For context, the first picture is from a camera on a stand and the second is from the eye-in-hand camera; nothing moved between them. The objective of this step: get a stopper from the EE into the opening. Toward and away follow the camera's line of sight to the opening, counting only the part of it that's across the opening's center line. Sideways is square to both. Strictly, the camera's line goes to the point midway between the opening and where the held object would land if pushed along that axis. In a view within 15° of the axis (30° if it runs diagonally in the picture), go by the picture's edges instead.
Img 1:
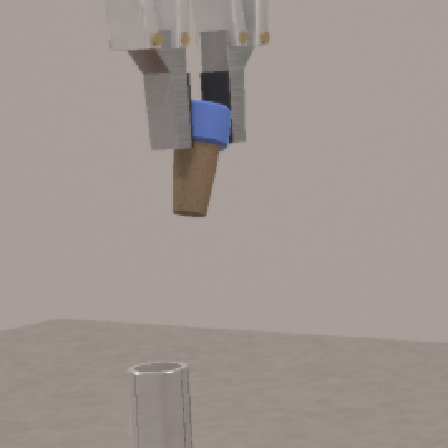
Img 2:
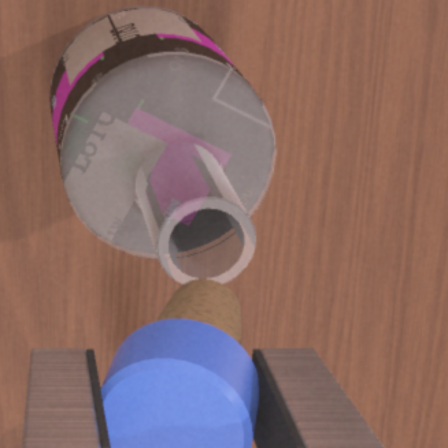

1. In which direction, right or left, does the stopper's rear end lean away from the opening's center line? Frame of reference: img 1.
Right

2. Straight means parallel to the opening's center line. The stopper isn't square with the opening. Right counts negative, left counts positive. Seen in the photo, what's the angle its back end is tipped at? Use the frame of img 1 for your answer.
-10°

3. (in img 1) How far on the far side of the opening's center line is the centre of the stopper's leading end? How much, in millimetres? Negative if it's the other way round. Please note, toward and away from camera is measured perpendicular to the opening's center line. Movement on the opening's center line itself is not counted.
2

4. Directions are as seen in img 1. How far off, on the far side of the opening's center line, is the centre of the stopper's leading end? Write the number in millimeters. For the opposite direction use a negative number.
2

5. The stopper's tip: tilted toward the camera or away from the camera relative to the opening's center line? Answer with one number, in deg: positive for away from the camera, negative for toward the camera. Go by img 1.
-14

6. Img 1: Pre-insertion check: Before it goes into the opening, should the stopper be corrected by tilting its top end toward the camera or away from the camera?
Its top end should be tilted 14° toward the camera.

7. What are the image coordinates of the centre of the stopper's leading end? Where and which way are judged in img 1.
(189, 214)

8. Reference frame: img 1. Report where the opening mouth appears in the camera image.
(157, 367)

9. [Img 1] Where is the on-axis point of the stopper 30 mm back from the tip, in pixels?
(198, 127)

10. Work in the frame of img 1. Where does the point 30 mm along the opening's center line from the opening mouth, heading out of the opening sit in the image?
(152, 277)

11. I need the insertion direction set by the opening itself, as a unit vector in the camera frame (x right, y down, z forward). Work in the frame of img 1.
[0.06, 1.00, 0.00]

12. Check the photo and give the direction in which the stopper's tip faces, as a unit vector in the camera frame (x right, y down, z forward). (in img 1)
[-0.10, 0.96, -0.25]

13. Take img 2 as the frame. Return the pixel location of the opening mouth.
(206, 244)

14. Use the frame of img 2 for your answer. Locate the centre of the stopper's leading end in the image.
(204, 310)

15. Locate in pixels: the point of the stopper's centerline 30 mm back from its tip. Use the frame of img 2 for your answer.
(177, 404)

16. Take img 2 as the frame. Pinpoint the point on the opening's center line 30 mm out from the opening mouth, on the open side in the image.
(235, 307)

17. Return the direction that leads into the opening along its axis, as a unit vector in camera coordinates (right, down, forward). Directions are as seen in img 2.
[0.00, -0.41, 0.91]

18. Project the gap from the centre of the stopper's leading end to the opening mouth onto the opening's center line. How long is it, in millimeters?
50 mm

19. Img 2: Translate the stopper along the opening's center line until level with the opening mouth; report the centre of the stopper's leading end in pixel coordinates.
(161, 201)

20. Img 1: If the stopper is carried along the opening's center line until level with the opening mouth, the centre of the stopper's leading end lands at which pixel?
(197, 363)

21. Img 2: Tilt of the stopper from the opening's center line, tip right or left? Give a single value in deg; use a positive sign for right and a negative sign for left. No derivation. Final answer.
16

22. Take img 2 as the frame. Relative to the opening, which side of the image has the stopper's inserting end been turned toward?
Right
